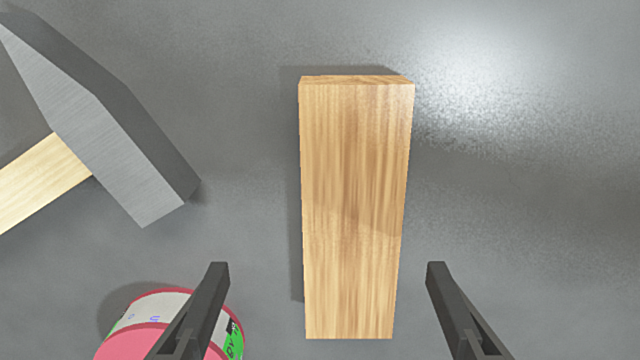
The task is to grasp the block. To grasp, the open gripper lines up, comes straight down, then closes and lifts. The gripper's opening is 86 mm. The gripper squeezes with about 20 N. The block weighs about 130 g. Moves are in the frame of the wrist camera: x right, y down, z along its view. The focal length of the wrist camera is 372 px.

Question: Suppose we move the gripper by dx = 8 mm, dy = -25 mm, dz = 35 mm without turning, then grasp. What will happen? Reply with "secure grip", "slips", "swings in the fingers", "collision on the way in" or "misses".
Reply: secure grip

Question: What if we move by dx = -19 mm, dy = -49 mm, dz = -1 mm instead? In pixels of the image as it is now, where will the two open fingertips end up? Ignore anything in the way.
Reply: (186, 161) and (383, 160)

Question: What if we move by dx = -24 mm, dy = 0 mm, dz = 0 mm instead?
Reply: (175, 273) and (371, 272)

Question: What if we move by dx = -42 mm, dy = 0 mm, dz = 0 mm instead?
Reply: (133, 273) and (328, 272)

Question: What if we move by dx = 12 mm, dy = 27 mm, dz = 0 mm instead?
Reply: (257, 333) and (453, 333)

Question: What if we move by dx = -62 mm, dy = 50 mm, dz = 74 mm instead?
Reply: (160, 321) and (294, 322)

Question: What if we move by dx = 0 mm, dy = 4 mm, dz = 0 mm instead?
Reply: (229, 283) and (425, 282)
